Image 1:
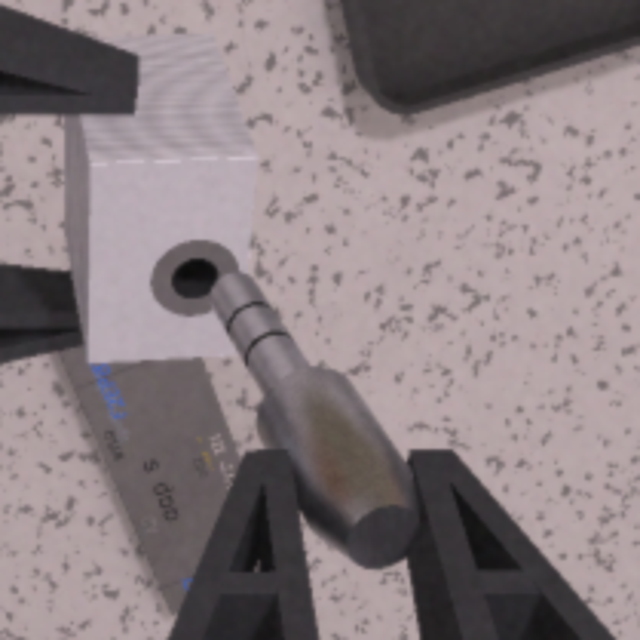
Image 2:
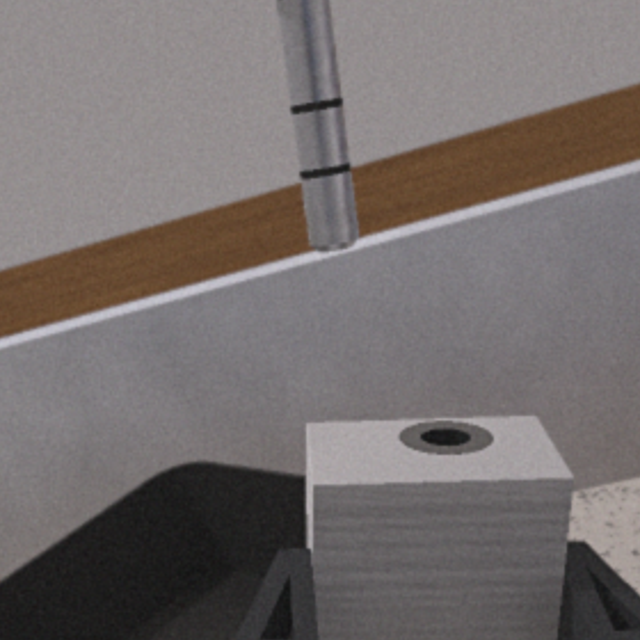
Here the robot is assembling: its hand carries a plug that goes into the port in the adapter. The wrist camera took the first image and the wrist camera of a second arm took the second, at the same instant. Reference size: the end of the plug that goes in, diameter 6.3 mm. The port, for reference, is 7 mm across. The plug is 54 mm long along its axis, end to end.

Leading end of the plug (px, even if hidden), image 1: (232, 292)
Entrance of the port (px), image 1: (195, 278)
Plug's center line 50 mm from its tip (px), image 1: (370, 515)
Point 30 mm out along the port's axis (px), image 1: (231, 408)
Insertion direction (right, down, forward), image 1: [-0.12, -0.68, 0.73]
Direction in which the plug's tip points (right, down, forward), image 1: [-0.22, -0.57, 0.79]
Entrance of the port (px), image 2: (445, 437)
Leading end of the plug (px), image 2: (335, 248)
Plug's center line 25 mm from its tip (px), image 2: (307, 33)
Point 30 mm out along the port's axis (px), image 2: (457, 213)
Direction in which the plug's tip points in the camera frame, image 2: [0.16, 0.90, 0.40]
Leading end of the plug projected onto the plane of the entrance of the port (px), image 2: (335, 441)
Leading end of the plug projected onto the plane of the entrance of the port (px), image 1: (198, 183)
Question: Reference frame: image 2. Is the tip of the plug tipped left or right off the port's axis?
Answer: Right
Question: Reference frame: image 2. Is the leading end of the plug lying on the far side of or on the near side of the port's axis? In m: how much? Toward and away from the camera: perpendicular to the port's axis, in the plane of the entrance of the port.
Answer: Near side, 0.002 m
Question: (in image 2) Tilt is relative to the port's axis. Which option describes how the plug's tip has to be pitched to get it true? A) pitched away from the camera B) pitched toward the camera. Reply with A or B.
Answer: A
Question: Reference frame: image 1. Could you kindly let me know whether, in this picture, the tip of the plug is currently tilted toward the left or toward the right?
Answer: The tip is tilted toward the left.
